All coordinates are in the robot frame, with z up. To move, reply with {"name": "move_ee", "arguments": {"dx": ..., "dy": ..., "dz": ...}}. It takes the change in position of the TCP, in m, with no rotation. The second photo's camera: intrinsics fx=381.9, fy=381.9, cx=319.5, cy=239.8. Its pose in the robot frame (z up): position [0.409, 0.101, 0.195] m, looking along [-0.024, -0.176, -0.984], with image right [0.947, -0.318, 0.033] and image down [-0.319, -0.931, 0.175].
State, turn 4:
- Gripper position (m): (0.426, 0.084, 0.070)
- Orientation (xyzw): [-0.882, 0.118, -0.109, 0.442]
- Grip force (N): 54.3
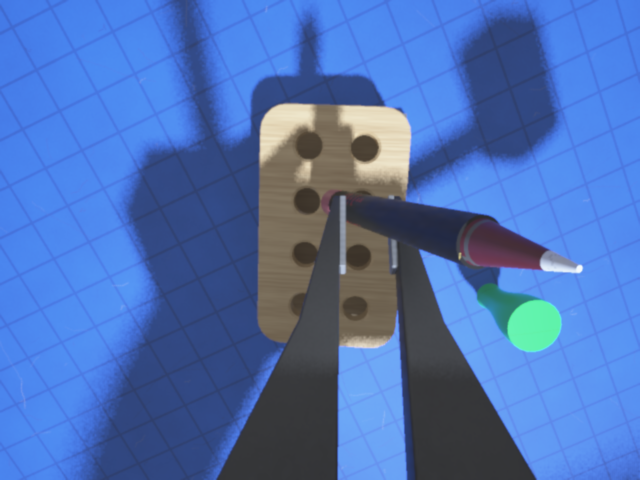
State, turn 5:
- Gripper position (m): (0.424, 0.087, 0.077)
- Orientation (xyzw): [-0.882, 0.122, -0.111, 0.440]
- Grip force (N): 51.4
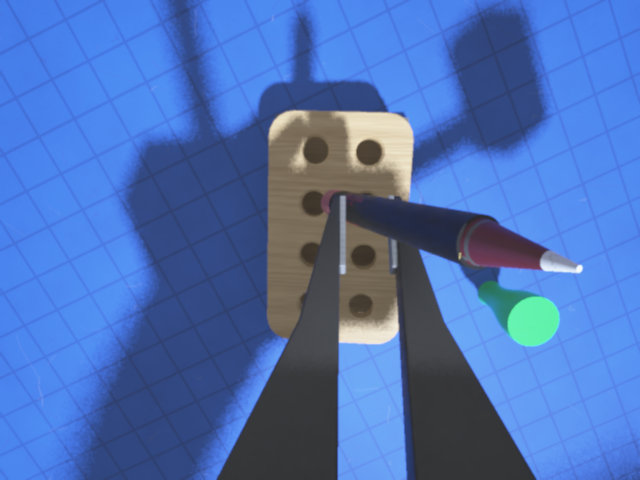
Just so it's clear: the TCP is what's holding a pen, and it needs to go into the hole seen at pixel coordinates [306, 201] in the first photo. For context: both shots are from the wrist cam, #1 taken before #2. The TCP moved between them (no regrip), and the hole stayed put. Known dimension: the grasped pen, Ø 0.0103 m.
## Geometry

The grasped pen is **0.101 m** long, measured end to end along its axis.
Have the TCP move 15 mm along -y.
{"name": "move_ee", "arguments": {"dx": 0.000, "dy": -0.015, "dz": 0.000}}
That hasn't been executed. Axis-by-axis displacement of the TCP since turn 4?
(-0.002, 0.003, 0.007)
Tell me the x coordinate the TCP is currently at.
0.424 m
